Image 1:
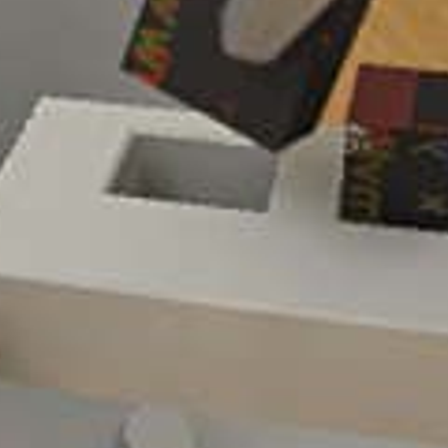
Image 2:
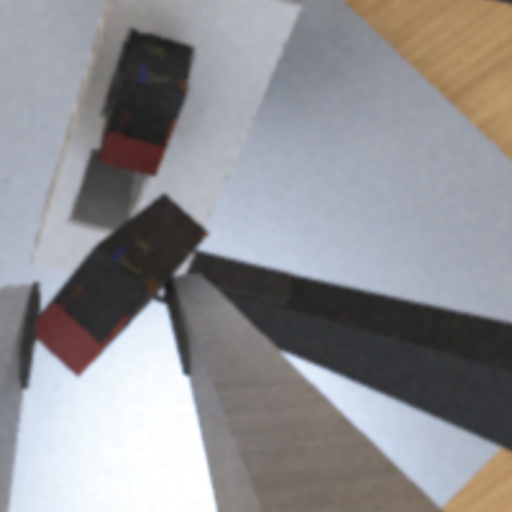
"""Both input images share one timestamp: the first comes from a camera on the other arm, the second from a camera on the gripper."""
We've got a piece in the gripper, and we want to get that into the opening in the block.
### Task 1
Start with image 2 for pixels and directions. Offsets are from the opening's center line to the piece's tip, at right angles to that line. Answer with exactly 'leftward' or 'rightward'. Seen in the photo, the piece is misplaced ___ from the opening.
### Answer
rightward
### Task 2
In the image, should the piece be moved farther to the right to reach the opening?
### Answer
No
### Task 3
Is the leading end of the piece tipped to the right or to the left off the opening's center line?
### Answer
right
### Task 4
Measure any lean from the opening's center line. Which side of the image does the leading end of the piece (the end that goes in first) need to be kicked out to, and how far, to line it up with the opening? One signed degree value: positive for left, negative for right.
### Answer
18°
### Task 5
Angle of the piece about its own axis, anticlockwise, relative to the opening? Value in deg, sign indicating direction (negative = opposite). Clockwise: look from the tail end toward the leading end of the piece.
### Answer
-17
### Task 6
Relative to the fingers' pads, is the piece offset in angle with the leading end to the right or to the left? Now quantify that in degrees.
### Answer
right, 23 deg
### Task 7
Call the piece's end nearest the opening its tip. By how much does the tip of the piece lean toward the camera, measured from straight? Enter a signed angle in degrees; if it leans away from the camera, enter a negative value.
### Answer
-23°
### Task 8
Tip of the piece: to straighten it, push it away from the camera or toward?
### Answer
Toward
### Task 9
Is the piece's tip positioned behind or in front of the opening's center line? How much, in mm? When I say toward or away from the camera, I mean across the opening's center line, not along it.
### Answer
in front, 4.6 mm
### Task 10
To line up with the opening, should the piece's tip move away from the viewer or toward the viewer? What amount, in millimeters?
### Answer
away, 4.6 mm
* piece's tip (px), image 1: (218, 101)
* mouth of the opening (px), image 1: (196, 167)
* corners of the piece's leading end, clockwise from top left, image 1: (119, 68), (169, 54), (315, 132), (274, 154)
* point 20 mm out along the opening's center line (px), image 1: (182, 27)
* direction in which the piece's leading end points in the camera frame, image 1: [-0.37, 0.86, 0.35]
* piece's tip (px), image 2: (156, 249)
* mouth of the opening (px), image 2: (108, 194)
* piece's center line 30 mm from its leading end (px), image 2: (90, 309)
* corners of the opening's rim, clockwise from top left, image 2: (92, 150), (150, 165), (124, 236), (68, 221)
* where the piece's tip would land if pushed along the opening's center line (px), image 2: (163, 183)
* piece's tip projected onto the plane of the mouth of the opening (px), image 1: (229, 227)
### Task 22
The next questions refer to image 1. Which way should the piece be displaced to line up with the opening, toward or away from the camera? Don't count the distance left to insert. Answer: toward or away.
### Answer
away
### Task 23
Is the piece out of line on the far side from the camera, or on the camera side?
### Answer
On the camera side, 10.7 mm.
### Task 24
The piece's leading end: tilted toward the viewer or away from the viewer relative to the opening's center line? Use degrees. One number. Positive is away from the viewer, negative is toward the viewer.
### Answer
-16
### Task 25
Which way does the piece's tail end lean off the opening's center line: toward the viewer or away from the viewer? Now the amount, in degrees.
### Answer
away, 16 deg
